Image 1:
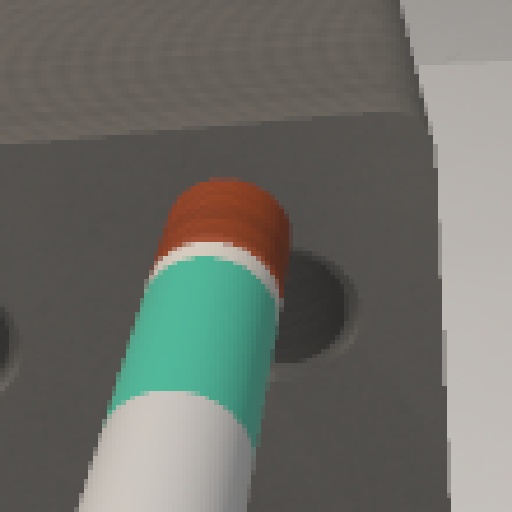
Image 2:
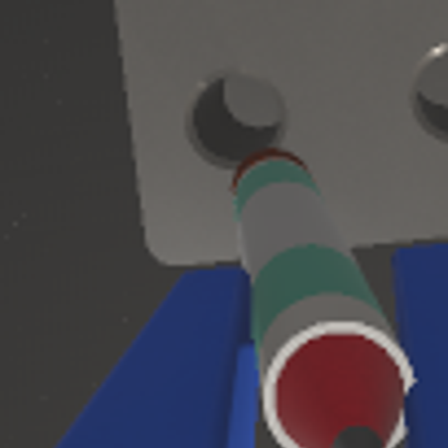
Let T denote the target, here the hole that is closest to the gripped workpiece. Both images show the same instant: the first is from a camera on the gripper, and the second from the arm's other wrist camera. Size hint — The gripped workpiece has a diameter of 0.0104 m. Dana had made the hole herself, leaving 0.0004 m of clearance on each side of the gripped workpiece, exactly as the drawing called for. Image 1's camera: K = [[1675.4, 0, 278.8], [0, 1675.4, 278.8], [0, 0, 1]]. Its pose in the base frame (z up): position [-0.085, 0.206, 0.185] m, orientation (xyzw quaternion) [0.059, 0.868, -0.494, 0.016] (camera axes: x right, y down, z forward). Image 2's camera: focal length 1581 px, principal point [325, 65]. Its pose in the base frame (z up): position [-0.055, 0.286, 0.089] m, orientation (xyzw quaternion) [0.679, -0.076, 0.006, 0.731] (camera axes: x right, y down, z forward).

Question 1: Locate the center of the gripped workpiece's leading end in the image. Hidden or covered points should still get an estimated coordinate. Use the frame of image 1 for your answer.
[230, 229]
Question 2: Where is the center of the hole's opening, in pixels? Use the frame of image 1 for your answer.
[282, 316]
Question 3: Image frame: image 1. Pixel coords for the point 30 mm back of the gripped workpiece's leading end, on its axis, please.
[178, 444]
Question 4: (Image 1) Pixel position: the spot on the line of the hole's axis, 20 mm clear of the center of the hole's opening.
[290, 456]
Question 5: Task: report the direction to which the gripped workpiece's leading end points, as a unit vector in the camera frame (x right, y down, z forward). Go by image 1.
[0.09, -0.51, 0.86]
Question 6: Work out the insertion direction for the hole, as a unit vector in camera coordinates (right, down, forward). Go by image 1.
[-0.03, -0.51, 0.86]
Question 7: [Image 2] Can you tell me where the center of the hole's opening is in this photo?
[235, 119]
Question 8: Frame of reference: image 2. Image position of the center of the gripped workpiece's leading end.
[271, 186]
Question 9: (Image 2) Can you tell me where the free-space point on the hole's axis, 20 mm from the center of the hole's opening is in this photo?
[220, 137]
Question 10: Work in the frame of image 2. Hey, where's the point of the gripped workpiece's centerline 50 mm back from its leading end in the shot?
[295, 260]
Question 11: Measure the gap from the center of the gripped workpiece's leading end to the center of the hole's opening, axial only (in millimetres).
0.6 mm
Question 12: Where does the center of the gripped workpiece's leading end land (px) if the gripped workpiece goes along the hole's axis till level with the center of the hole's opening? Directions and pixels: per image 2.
[271, 186]
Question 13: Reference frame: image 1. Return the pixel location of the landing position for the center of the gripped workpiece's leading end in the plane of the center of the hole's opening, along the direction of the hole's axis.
[230, 225]
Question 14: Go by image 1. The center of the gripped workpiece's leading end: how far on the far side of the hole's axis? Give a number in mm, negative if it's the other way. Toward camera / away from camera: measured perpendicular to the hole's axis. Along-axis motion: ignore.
-9.1
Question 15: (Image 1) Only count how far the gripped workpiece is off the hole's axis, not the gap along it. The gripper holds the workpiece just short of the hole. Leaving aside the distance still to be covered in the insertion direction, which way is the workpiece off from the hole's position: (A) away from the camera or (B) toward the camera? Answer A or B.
B
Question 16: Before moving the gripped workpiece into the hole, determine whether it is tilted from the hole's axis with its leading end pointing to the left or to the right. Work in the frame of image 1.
Right
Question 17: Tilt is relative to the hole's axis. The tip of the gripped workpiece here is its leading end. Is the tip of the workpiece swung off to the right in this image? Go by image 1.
Yes.
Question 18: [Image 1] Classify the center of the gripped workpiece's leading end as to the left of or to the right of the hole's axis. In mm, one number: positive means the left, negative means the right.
4.2
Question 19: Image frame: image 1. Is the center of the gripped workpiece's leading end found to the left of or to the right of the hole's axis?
Left
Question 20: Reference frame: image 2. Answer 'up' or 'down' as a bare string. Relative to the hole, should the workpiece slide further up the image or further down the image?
up
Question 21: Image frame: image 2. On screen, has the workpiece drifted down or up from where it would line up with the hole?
Down
